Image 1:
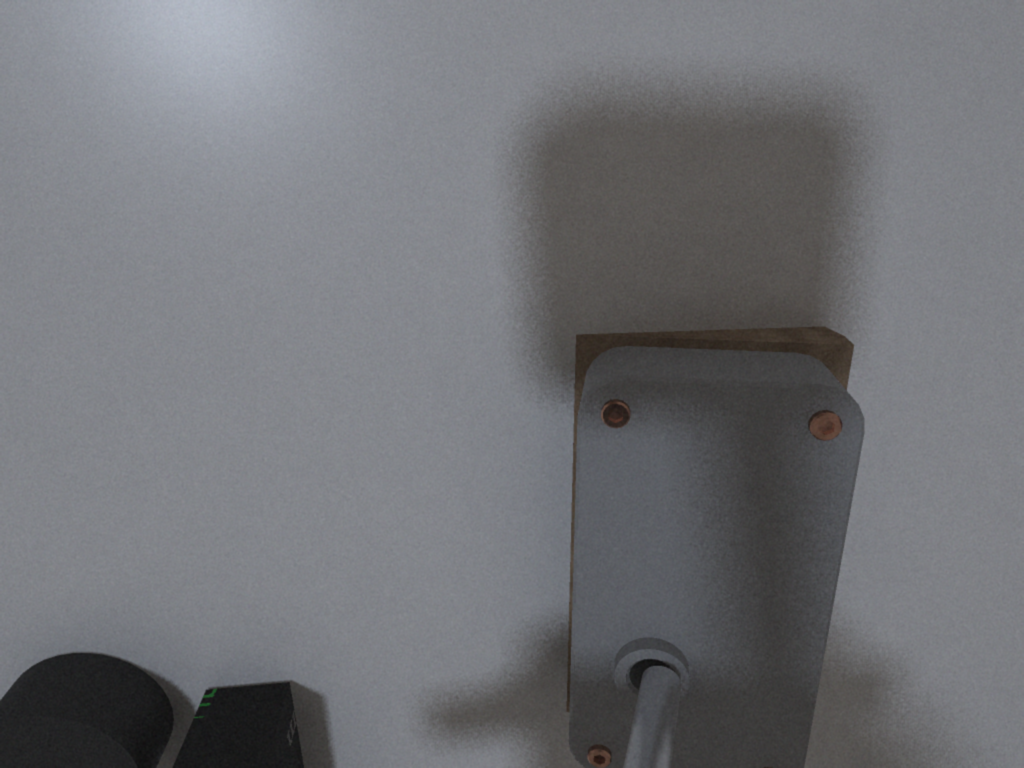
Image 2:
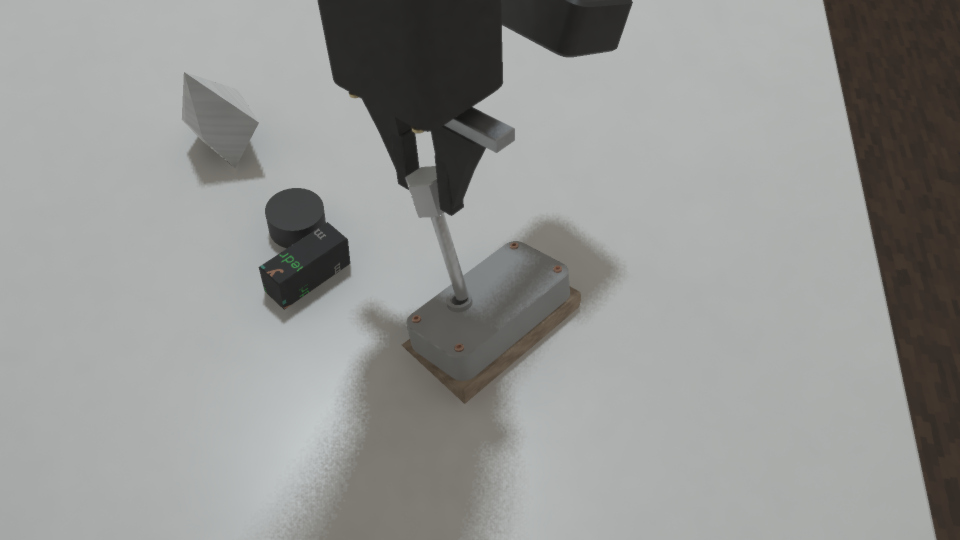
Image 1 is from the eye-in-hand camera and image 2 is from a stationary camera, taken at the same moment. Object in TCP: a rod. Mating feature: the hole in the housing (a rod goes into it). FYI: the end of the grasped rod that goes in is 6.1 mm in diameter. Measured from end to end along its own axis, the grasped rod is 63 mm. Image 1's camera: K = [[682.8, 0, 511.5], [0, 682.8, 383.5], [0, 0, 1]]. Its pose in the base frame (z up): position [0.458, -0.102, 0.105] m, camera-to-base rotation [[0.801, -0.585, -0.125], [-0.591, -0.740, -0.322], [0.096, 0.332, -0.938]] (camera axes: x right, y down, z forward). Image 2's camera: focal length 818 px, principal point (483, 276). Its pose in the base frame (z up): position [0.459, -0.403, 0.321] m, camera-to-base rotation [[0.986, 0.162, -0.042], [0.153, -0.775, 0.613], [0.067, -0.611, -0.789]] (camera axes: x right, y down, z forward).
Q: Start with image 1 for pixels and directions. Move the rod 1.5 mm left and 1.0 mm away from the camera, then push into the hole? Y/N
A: No. Tilt the rod's rear end 9° right, pivoting on its tip. Then make that move, and push it straight in.
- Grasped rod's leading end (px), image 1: (661, 681)
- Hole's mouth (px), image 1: (651, 679)
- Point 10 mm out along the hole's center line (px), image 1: (653, 729)
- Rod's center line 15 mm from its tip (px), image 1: (648, 760)
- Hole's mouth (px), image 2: (458, 298)
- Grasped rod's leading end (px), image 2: (462, 296)
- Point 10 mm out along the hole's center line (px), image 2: (455, 282)
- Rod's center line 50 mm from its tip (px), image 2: (433, 203)
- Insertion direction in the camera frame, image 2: [0.12, 0.74, 0.66]
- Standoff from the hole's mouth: 1.6 mm
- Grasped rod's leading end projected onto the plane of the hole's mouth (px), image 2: (462, 298)
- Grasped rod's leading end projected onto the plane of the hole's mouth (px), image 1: (661, 674)
